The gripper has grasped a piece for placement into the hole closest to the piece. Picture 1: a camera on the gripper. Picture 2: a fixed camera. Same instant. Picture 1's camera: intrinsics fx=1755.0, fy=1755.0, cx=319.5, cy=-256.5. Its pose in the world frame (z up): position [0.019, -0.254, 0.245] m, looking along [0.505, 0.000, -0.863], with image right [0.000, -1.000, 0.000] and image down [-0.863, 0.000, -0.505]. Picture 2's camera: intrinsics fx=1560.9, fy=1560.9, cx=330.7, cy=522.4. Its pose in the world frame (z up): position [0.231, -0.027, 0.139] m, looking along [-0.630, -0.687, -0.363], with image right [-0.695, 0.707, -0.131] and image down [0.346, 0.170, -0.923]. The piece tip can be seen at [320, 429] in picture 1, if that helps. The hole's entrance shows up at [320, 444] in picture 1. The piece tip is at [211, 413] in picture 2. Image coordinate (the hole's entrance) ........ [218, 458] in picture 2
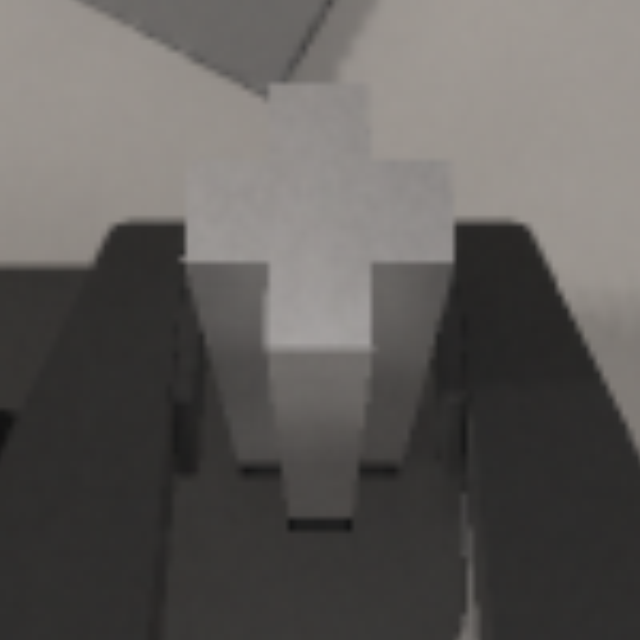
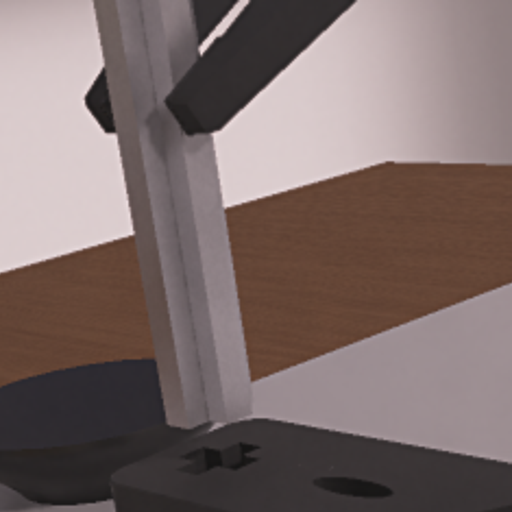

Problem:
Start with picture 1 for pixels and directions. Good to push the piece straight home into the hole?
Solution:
Yes. It's lined up and straight, so push it straight in.
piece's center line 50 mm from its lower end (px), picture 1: [320, 325]
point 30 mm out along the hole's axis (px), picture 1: [320, 393]
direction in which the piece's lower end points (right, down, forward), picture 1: [0.00, 0.50, 0.86]
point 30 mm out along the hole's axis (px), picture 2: [193, 308]
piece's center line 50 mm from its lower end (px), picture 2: [168, 152]
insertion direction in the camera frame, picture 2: [0.13, 0.92, 0.36]
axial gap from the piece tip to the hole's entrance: 0.0092 m
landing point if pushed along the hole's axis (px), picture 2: [218, 458]
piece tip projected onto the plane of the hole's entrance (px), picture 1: [320, 444]
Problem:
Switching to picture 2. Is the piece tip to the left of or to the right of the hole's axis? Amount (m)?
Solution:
left, 0.0001 m
